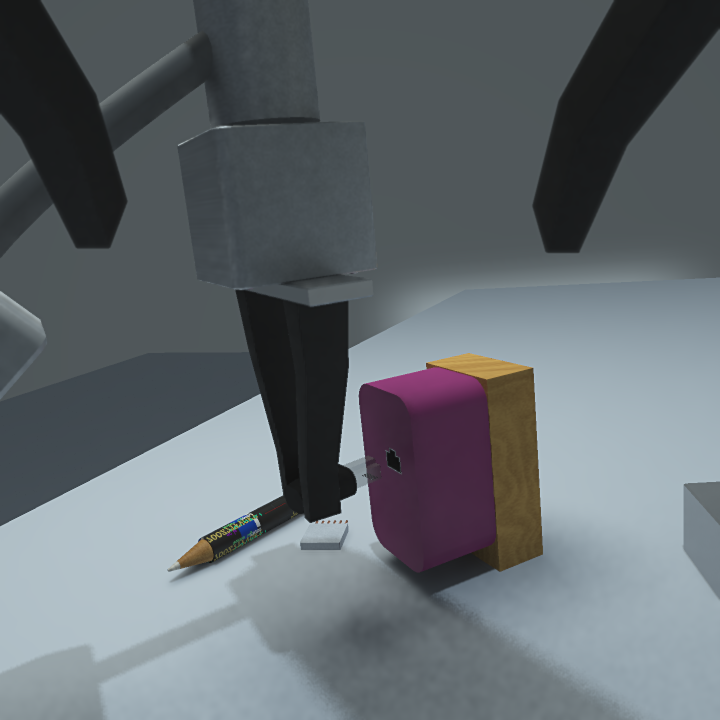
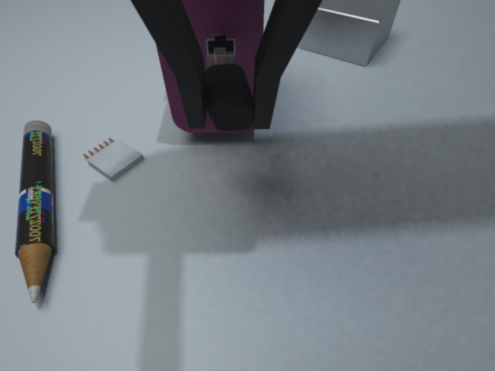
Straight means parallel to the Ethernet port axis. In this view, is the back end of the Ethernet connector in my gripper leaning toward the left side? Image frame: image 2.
No
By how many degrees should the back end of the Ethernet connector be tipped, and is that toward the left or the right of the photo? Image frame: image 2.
9.4°, toward the left.
